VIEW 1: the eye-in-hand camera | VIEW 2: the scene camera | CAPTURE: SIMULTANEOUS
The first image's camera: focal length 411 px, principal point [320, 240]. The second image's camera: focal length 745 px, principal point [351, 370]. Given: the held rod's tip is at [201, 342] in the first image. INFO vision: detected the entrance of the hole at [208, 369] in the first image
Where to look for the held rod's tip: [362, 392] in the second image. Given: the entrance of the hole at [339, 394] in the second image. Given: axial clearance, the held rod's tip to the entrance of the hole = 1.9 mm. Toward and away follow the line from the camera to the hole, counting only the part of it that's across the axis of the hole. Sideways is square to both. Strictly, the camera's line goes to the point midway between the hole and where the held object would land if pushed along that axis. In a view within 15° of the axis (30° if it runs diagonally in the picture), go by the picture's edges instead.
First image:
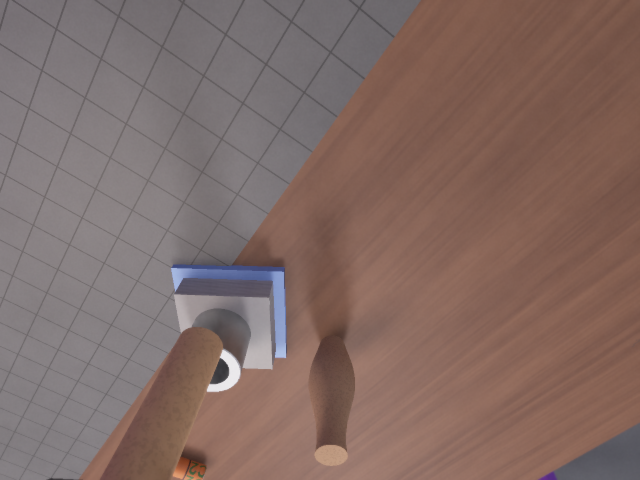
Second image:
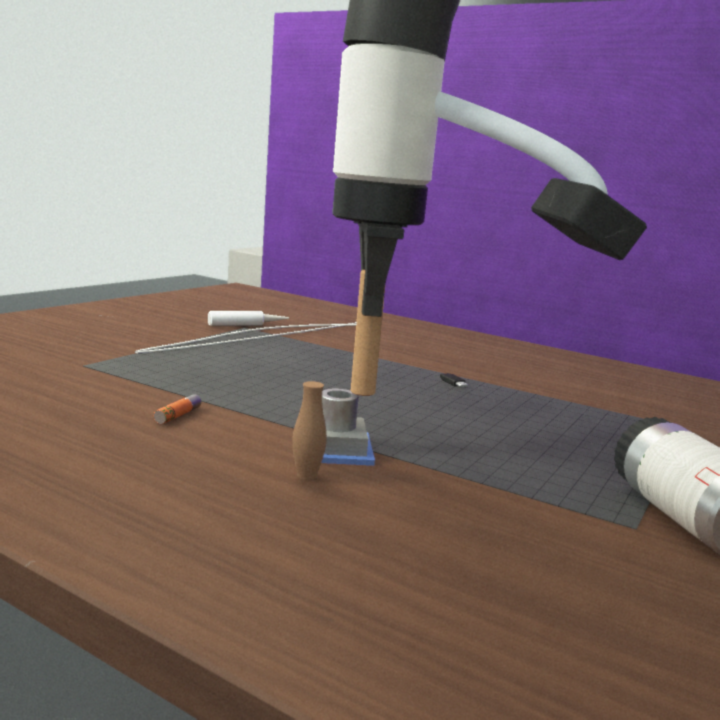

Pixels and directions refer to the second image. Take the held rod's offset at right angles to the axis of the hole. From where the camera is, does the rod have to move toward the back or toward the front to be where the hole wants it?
front
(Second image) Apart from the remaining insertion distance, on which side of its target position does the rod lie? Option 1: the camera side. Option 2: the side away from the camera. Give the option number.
2
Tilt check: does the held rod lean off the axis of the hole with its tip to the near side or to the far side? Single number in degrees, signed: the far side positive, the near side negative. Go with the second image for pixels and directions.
-2
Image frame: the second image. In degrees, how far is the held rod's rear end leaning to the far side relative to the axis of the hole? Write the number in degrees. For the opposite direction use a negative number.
2
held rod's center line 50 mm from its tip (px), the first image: [139, 473]
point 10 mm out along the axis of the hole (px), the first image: [200, 389]
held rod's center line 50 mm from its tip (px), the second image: [369, 318]
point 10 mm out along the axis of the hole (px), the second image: [340, 379]
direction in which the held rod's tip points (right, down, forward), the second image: [-0.08, 0.97, 0.23]
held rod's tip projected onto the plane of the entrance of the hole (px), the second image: [362, 395]
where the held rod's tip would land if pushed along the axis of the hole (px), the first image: [203, 339]
